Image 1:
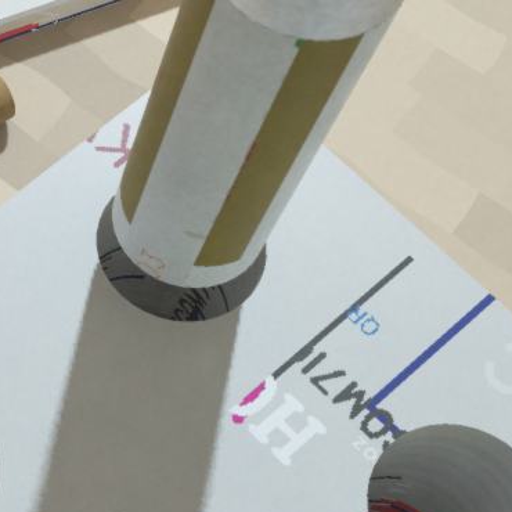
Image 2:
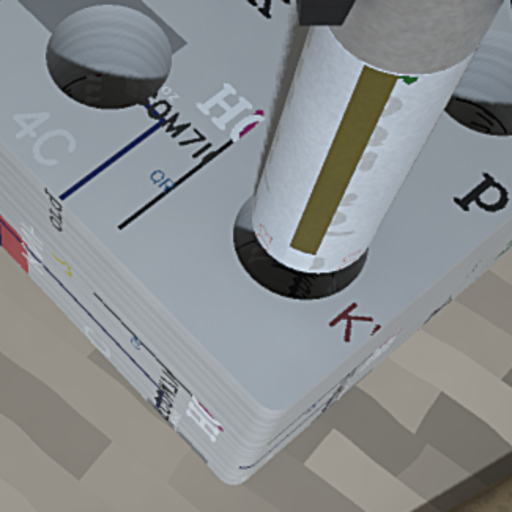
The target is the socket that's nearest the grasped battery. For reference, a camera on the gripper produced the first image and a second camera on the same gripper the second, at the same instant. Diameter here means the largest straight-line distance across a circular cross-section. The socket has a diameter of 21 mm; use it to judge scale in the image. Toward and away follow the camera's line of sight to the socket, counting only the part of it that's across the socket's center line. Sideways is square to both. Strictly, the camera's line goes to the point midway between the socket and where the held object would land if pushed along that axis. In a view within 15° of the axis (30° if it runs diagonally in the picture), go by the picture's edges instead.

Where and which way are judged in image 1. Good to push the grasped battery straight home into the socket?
Yes. It's lined up and straight, so guide it straight in.
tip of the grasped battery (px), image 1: (188, 220)
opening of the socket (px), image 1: (181, 244)
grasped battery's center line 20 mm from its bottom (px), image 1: (230, 128)
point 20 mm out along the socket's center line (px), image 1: (219, 158)
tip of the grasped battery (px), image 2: (312, 219)
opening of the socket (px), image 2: (300, 238)
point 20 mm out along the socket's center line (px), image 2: (330, 170)
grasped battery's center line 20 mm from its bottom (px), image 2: (344, 145)
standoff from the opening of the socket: 6.1 mm
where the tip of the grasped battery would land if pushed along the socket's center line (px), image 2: (303, 238)
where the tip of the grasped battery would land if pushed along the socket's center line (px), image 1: (177, 244)
